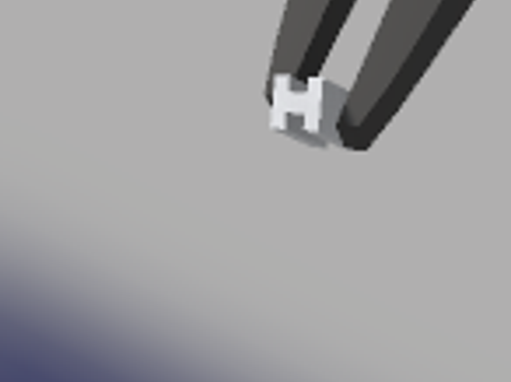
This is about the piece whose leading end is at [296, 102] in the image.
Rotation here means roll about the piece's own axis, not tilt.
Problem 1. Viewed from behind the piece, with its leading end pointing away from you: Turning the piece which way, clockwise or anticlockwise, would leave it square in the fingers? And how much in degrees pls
Anticlockwise, 15 degrees
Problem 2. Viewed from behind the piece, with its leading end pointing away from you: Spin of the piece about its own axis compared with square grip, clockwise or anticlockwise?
Clockwise
